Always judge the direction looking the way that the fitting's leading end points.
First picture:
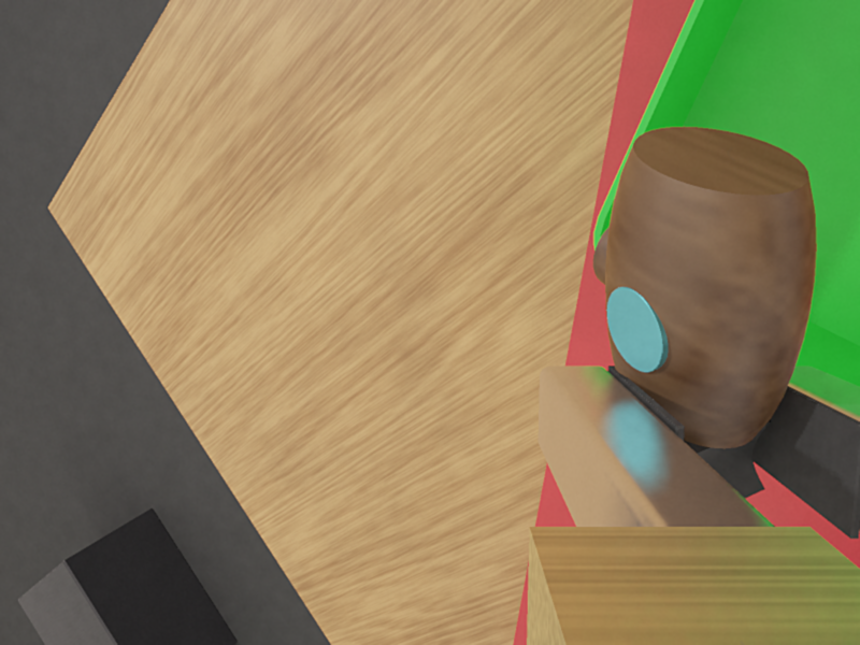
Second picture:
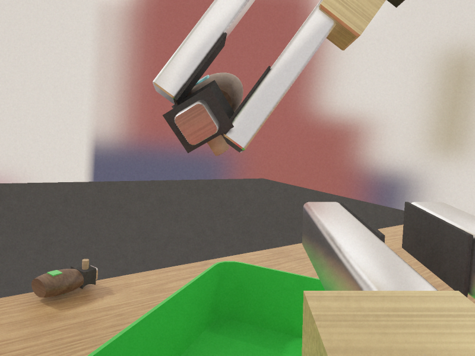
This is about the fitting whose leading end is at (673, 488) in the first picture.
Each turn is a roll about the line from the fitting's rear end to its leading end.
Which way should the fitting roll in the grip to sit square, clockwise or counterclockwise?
clockwise

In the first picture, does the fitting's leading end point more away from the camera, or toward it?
away
